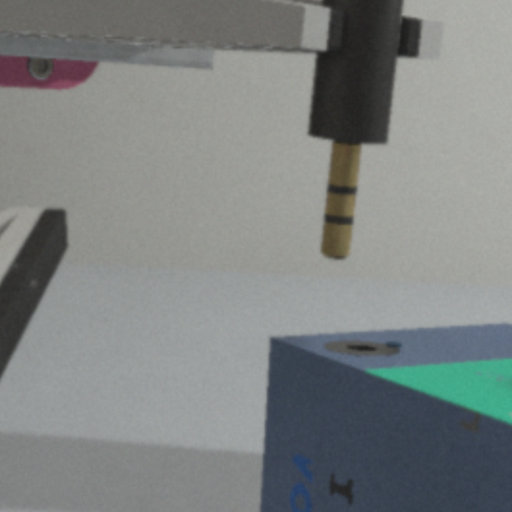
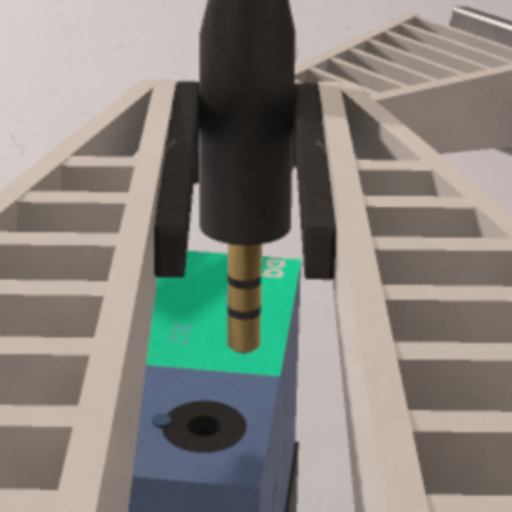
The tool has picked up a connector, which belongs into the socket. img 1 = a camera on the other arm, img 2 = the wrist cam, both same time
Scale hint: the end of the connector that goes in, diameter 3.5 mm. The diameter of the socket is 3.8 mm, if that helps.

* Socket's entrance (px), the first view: (361, 348)
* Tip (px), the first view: (334, 257)
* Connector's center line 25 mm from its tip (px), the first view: (357, 43)
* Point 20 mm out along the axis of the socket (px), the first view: (372, 181)
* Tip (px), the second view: (243, 347)
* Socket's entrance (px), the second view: (204, 426)
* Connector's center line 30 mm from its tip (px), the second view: (247, 76)
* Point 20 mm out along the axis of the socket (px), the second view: (204, 265)
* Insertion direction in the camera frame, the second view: [-0.01, 0.92, 0.40]
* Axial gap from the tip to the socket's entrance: 11 mm
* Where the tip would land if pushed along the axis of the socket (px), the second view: (242, 433)
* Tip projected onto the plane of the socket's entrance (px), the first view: (328, 349)

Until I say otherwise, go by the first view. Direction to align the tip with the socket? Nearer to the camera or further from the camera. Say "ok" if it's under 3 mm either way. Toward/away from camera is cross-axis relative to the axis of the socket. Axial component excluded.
ok

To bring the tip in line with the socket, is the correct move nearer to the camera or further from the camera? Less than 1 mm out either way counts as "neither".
Further

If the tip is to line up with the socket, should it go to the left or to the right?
Right

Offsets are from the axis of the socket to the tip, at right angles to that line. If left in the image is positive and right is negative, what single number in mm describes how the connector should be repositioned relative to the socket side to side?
-4 mm

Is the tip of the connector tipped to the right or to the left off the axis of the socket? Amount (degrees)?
Left, 2.7°

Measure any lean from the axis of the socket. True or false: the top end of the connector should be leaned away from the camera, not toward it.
True

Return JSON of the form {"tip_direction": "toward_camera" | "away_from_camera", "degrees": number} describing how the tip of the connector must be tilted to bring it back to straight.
{"tip_direction": "toward_camera", "degrees": 2.9}

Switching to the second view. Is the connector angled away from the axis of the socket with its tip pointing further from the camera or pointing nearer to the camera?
Nearer

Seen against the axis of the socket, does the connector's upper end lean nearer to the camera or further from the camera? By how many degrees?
Further, 4.0°
